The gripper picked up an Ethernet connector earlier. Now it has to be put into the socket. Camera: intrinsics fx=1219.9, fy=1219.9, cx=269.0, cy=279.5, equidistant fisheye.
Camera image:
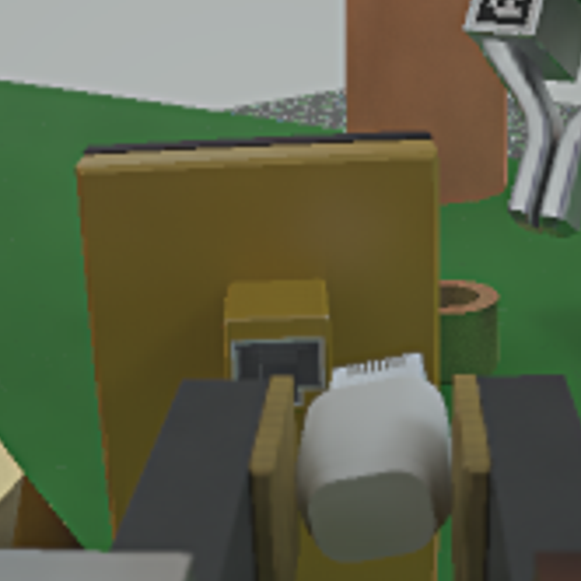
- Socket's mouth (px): (278, 365)
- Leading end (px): (382, 383)
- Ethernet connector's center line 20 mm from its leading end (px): (377, 446)
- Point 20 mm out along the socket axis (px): (278, 422)
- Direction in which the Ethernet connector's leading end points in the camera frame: [0.11, -0.29, 0.95]
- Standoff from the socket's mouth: 13 mm
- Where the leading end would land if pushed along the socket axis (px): (374, 349)
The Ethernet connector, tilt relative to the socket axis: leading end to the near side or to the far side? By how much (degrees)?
1° to the far side
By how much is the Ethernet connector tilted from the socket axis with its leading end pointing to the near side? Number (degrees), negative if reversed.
-1
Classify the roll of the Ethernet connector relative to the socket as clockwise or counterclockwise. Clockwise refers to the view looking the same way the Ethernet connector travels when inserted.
Counterclockwise
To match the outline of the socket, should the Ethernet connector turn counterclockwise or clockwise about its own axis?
Clockwise
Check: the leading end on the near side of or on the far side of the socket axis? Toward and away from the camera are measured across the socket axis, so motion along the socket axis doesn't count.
Near side
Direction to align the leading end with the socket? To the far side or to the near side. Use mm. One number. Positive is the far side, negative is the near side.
1
